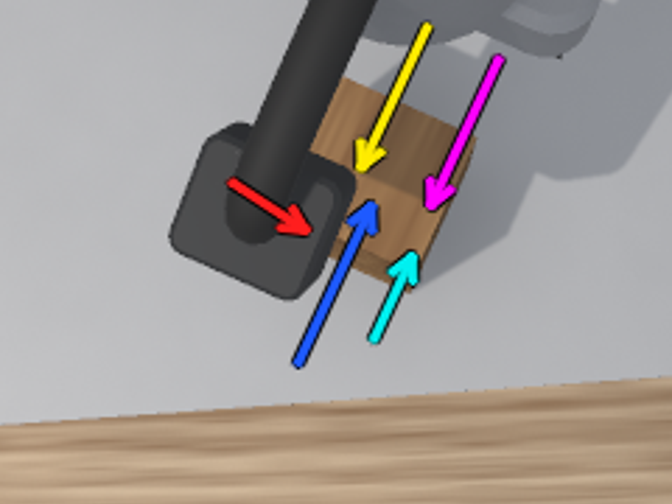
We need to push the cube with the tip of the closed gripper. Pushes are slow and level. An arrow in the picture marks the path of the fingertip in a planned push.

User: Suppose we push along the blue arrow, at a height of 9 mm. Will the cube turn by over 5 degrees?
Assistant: No
